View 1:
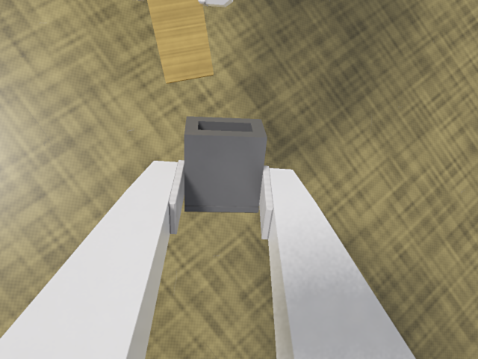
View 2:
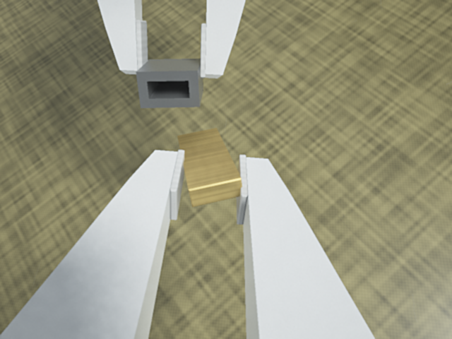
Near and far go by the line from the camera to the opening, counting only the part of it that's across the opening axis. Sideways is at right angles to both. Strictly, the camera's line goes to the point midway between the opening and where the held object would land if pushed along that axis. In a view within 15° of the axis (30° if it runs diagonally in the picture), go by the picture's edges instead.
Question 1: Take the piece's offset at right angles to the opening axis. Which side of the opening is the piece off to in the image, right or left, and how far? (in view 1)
Left, 12.0 mm
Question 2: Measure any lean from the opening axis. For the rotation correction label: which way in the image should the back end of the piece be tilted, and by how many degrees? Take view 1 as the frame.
Right, 11.2°
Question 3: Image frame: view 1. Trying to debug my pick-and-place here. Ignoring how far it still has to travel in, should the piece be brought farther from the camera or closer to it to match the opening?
Closer
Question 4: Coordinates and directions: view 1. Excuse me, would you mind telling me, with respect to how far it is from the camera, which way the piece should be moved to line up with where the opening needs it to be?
Nearer the camera
